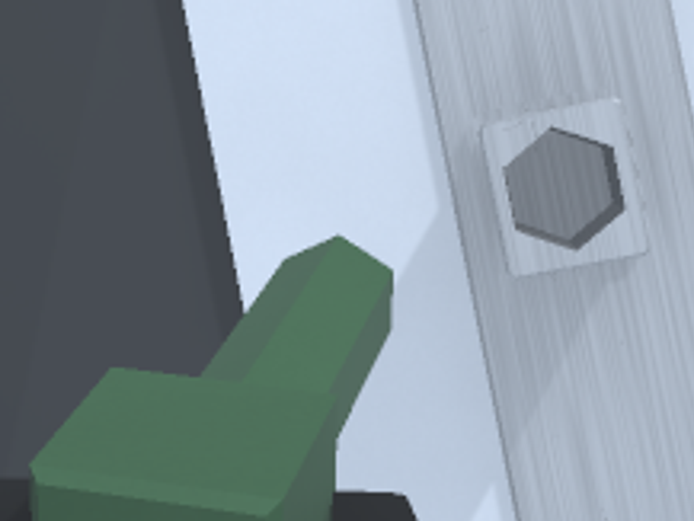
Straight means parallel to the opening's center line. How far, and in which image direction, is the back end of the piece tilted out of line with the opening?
6.9° to the left

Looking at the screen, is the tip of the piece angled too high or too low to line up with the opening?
Too high

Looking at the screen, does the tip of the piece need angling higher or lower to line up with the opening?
Lower

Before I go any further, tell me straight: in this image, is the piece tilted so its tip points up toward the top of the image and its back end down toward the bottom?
Yes

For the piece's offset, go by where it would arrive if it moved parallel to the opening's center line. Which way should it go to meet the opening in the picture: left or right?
Right

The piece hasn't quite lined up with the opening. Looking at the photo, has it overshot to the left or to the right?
It has overshot to the left.

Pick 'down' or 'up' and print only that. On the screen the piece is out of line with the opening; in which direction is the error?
down

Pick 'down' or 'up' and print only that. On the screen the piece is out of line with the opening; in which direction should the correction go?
up

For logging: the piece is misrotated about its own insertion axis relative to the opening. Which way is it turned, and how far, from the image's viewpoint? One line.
clockwise 15.4 degrees

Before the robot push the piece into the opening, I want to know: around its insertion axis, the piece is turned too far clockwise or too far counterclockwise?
Too far clockwise

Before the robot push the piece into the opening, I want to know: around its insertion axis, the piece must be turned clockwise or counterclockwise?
Counterclockwise
